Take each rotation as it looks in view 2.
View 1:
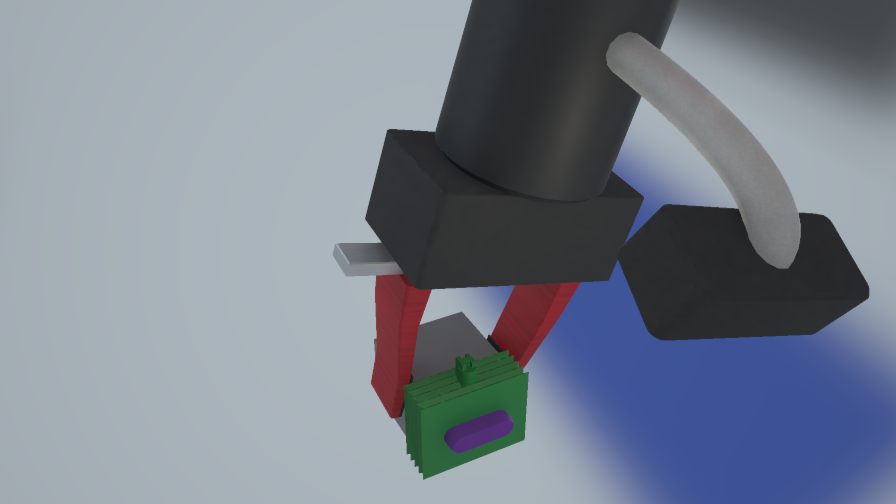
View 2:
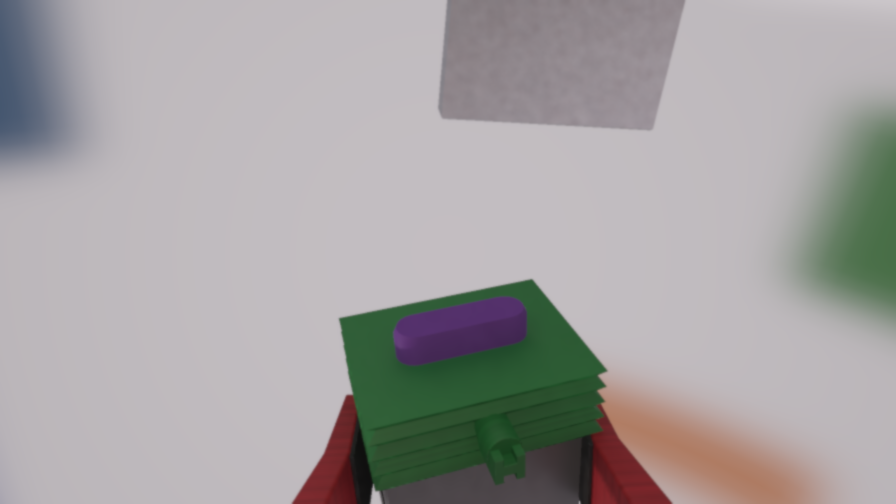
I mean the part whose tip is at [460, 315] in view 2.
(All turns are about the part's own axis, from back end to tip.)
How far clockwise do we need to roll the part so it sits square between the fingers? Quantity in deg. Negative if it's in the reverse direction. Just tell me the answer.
15
